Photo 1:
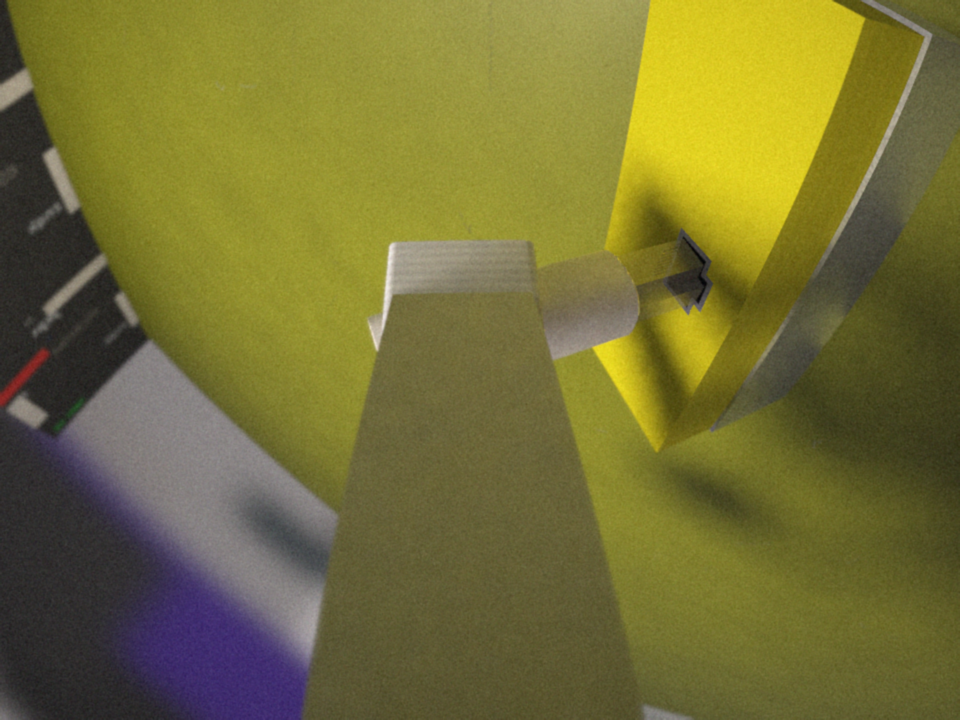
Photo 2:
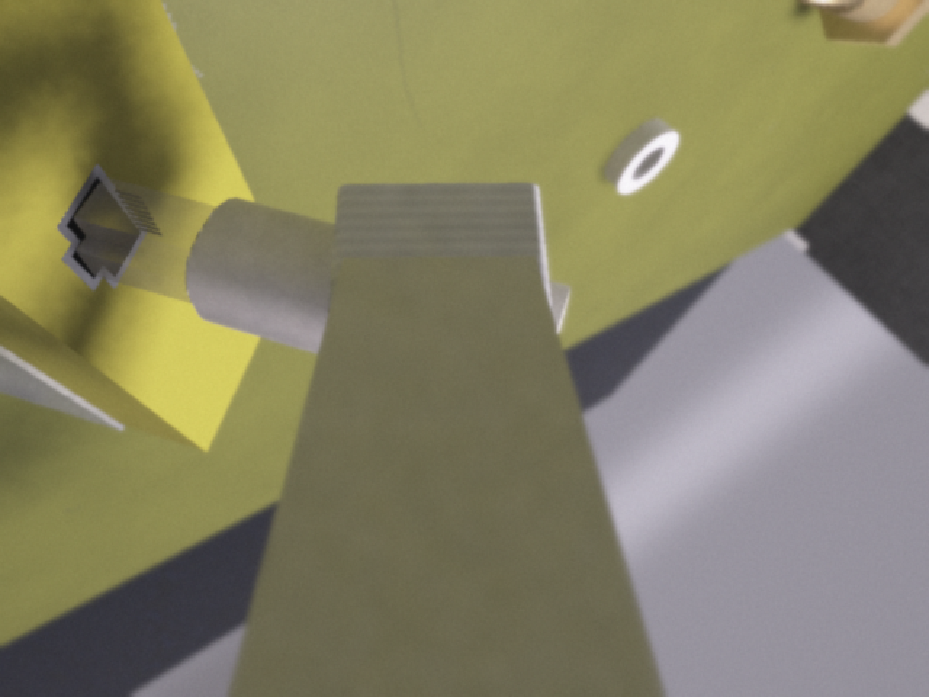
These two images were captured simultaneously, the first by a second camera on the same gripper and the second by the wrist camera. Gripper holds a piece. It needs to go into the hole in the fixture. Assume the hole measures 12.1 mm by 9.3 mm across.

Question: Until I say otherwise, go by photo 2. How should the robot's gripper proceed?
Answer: Turn the piece 6.5° anticlockwise, as seen from its back end. Then slide it straight in.
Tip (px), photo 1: [683, 272]
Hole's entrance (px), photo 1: [685, 272]
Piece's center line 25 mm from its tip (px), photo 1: [565, 307]
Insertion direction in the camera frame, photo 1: [0.93, -0.29, 0.21]
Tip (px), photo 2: [108, 228]
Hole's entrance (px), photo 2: [106, 229]
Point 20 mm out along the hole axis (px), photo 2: [255, 272]
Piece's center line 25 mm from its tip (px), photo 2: [296, 280]
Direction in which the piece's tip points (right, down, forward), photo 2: [-0.95, -0.27, 0.13]
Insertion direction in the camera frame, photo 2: [-0.95, -0.27, 0.12]
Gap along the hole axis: 0.2 mm
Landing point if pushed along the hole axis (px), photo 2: [106, 228]
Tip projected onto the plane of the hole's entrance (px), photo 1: [684, 271]
